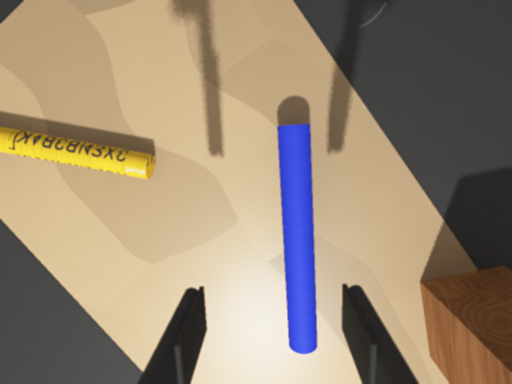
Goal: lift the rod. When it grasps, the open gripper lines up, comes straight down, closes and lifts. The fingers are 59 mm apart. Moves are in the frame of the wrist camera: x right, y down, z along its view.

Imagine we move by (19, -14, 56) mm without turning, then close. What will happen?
The fingers miss it, and close on air.
